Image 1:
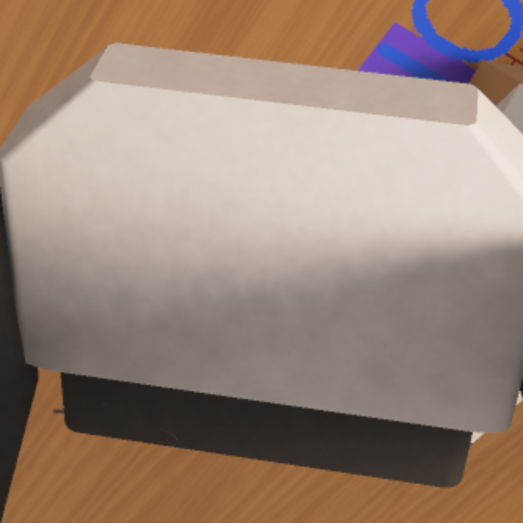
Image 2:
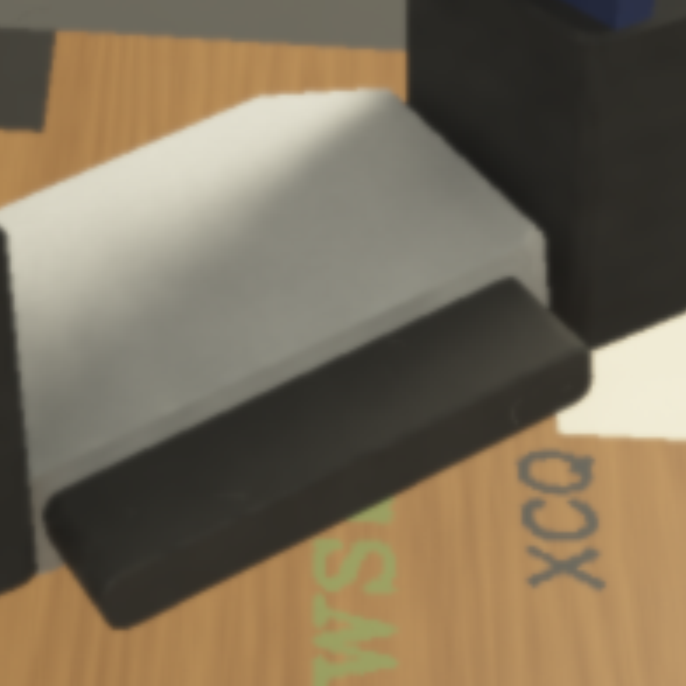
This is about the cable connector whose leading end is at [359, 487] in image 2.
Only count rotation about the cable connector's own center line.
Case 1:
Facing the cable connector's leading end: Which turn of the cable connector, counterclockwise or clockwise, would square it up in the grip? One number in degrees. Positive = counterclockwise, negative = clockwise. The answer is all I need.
-10

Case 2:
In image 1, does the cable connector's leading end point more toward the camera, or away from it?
Away
